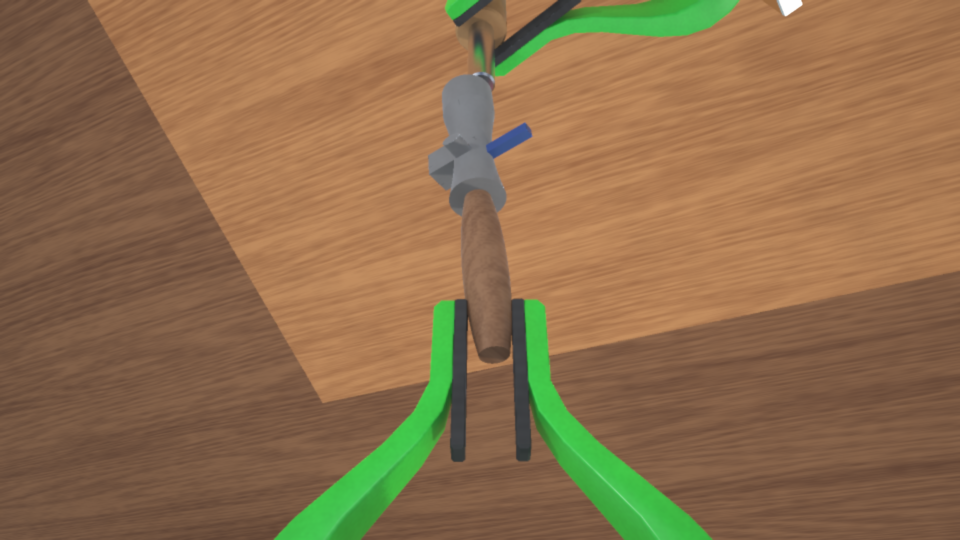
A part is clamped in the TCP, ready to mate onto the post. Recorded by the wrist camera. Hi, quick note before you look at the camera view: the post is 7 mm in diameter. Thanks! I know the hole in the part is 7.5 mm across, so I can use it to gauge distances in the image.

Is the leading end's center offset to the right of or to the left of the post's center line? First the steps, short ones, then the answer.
Leading end at (466, 94), post at (481, 85)
Gap along the axis ≈ 4.1 mm
Pushed straight on, it lands at (467, 85)
Its miss has a component of 14.1 px to the left
Scale that way ≈ 4.04 px/mm
Offset = 14.1 / 4.04 = 3.5 mm
Final answer: Left
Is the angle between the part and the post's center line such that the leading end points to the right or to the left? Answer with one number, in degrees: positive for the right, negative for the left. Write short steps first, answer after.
Leading end at (466, 94)
50 mm back along its center line: (483, 248)
If it were straight, that would be at (463, 240)
The difference has a component of 20.1 px to the right
At about 5.07 px/mm, that's 20.1 / 5.07 = 4.0 mm
Its tail end leans asin(4.0 / 50) = 5° that way, so its leading end points to the left
Final answer: -5
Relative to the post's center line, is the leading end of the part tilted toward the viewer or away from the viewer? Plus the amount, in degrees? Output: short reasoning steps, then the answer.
Leading end at (466, 94)
50 mm back along its center line: (483, 248)
If it were straight, that would be at (463, 240)
The difference has a component of 8.3 px away from the viewer
At about 3.57 px/mm, that's 8.3 / 3.57 = 2.3 mm
Its tail end leans asin(2.3 / 50) = 3° that way, so its leading end points toward the viewer
Final answer: 3 degrees toward
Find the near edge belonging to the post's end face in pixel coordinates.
(481, 74)
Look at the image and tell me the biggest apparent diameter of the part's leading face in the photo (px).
50
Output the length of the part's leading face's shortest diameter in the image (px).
41
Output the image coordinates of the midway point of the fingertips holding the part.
(489, 306)
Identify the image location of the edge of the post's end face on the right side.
(493, 85)
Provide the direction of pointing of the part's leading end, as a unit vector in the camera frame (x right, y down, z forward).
[-0.08, -0.76, 0.64]
